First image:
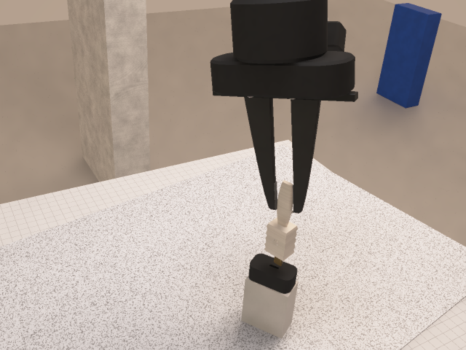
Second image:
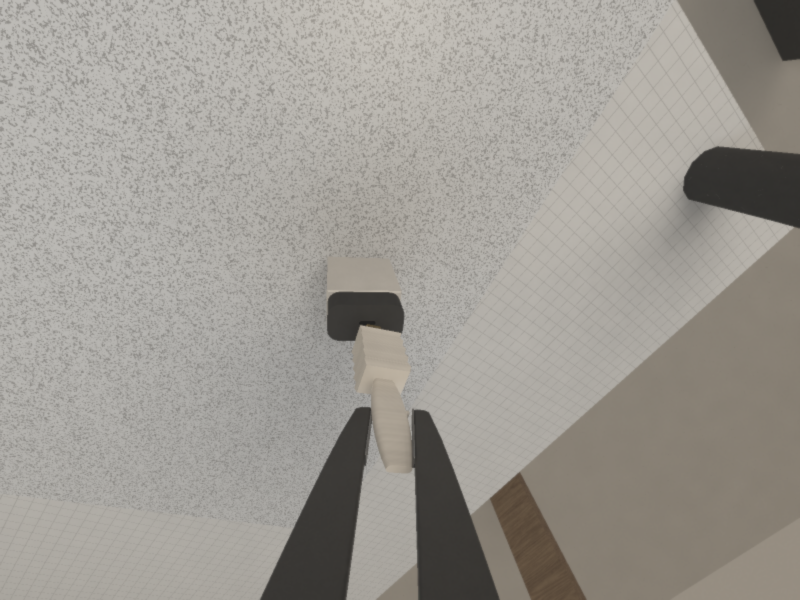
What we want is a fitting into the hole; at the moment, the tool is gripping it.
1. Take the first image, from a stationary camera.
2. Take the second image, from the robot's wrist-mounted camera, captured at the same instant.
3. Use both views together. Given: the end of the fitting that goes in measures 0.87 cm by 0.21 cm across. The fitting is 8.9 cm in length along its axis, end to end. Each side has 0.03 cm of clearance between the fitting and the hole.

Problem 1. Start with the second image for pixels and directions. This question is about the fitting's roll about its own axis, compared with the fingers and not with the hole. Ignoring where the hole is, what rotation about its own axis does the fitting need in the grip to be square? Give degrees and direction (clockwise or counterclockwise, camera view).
16° counterclockwise

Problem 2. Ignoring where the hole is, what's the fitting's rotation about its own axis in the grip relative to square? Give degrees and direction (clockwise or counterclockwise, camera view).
16° clockwise

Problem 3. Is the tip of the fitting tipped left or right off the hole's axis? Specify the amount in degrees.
0°

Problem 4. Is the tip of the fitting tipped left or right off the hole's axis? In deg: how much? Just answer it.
0°

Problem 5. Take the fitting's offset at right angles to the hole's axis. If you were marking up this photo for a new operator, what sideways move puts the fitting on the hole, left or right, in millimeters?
Left, 2.9 mm

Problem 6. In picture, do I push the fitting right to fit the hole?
No

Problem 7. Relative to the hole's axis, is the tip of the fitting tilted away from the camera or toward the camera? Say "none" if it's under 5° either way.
none

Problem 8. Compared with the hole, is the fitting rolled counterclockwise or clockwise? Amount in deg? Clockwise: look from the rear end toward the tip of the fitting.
13° clockwise
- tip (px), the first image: (277, 263)
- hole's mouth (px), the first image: (274, 266)
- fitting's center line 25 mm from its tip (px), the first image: (280, 242)
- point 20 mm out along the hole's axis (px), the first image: (276, 249)
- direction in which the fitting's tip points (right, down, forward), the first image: [-0.05, 0.85, 0.52]
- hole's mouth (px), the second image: (367, 323)
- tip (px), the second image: (373, 326)
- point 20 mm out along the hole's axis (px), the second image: (370, 343)
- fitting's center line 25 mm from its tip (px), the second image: (378, 354)
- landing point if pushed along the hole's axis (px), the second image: (372, 322)
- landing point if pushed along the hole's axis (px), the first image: (277, 267)
